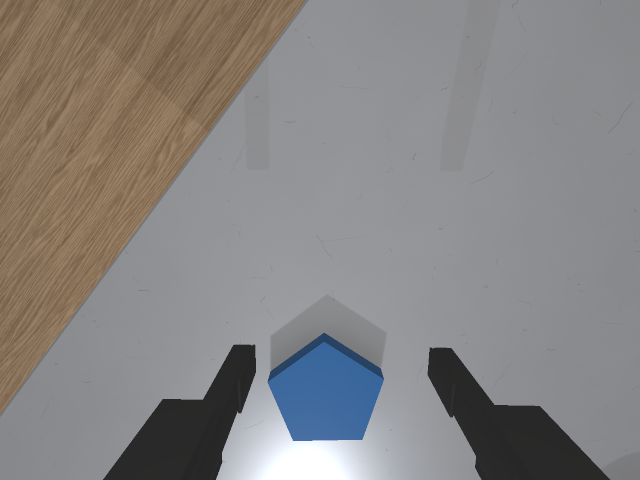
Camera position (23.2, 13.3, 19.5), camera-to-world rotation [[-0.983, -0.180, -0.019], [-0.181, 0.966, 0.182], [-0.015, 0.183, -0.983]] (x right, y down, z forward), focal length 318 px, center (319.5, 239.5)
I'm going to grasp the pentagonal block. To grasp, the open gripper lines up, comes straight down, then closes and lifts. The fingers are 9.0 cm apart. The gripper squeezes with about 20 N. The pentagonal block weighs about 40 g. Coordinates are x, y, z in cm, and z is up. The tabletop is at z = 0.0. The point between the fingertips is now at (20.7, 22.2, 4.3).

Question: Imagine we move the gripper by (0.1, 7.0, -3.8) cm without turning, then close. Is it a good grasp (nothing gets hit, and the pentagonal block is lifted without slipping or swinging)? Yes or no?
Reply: Yes

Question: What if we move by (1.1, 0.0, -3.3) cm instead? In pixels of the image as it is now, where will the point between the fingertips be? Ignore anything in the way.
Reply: (321, 327)
